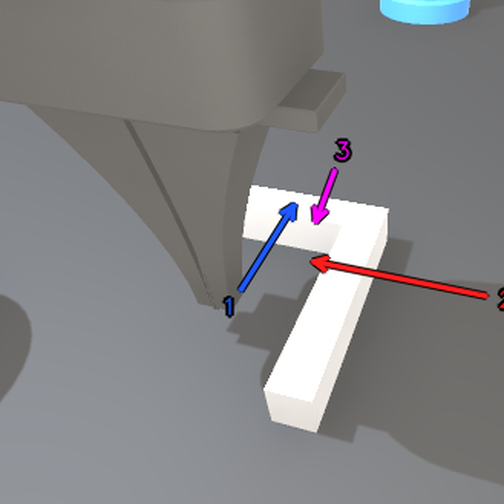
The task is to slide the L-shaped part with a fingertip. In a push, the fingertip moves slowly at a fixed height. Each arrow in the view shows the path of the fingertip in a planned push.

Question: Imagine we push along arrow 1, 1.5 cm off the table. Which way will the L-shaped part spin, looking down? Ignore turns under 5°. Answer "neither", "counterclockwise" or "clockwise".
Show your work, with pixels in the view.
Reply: The push goes from [241, 289] to [293, 205].
In the view, it goes mostly up.
The center of mass is at [308, 260]. Projected to the push's height, it's at [307, 252].
The push's line passes left of the center of mass.
Pushing up, left of the center of mass, turns it clockwise.
Answer: clockwise
